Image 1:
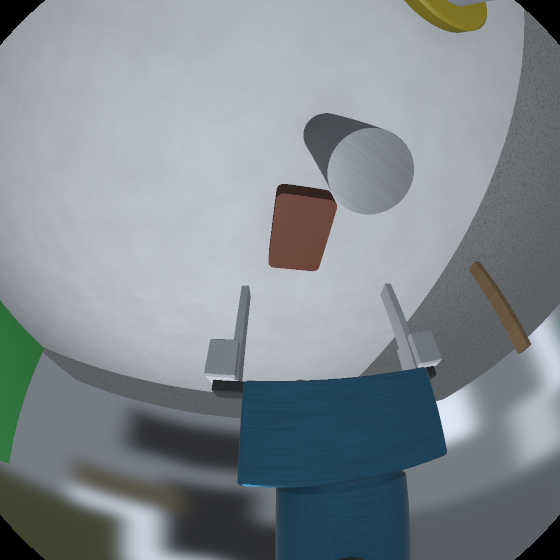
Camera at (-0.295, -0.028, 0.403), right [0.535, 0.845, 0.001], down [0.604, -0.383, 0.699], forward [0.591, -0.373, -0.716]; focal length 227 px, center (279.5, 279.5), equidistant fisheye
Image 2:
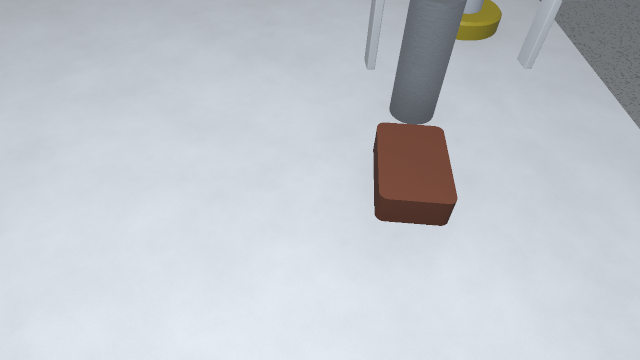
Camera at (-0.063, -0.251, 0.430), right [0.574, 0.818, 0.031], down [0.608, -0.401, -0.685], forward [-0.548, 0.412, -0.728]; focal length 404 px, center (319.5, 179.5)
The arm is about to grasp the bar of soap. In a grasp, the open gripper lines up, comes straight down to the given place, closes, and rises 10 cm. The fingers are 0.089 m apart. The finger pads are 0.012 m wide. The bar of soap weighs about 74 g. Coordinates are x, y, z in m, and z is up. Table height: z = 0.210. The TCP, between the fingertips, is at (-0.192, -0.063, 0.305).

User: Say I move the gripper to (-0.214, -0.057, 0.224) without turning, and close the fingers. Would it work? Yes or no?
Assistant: Yes

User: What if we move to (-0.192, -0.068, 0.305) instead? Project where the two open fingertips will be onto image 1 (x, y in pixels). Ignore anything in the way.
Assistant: (243, 294) and (374, 292)

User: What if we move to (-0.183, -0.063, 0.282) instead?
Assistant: (260, 276) and (376, 274)

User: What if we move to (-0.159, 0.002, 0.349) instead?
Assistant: (380, 343) and (486, 327)

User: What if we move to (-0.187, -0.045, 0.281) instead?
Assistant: (277, 261) and (394, 261)

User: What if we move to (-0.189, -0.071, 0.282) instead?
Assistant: (247, 275) and (364, 274)

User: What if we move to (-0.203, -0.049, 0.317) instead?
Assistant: (255, 287) and (404, 285)

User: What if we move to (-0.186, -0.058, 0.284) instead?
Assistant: (262, 272) and (381, 271)

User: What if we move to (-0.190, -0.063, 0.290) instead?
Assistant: (254, 277) and (377, 276)
